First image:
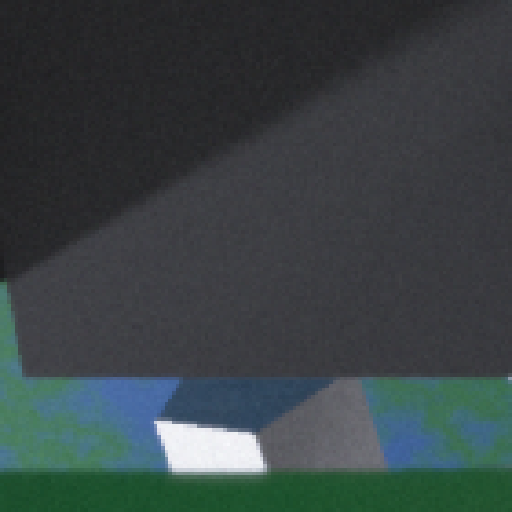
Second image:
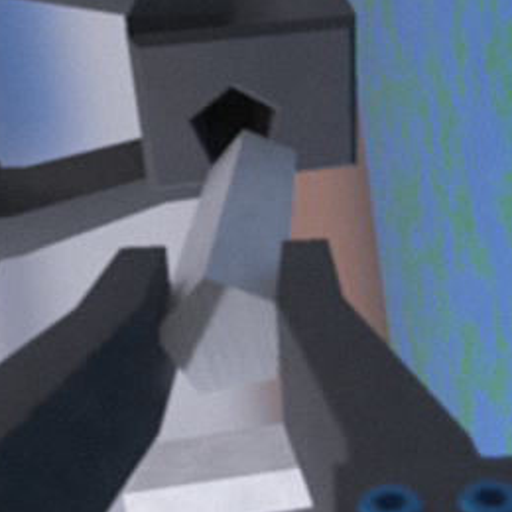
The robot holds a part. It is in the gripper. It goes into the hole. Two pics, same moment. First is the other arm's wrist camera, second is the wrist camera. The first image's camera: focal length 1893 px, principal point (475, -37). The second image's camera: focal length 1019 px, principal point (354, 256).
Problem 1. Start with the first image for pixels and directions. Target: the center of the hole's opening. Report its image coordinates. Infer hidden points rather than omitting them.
(254, 228)
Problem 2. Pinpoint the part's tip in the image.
(256, 376)
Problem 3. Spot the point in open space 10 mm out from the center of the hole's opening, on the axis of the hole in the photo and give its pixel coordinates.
(262, 322)
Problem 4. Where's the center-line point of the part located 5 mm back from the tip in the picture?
(272, 424)
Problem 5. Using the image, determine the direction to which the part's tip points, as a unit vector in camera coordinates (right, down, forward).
[-0.24, -0.92, -0.31]
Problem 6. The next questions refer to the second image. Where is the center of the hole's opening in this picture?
(236, 127)
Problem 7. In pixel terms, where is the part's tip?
(256, 174)
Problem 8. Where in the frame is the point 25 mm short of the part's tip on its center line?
(247, 218)
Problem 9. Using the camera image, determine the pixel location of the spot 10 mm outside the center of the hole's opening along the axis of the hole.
(241, 150)
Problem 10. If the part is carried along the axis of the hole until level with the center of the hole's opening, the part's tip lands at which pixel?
(245, 132)
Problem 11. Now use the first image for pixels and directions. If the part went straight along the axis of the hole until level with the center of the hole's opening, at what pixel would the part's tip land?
(240, 214)
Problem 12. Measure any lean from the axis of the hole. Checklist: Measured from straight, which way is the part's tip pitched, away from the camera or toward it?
The tip is pitched 13° away from the camera.
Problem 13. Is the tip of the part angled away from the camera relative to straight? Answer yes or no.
yes
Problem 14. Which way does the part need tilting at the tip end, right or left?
Right
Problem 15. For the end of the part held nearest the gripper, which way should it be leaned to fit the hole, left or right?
left
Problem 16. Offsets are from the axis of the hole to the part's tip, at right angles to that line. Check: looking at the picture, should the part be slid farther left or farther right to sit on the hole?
Farther right
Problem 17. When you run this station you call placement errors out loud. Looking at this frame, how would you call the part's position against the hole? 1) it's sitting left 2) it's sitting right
1
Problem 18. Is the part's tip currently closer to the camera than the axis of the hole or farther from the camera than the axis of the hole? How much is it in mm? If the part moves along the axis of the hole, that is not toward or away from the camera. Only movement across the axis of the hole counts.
2.1 mm farther
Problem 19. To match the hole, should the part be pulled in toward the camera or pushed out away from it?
Pulled in
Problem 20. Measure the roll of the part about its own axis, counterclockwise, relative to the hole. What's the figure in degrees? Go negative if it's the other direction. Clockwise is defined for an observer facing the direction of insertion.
+11
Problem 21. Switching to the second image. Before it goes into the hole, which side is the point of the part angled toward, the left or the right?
It's angled toward the right.
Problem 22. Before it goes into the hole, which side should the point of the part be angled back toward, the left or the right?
It should be angled back toward the left.
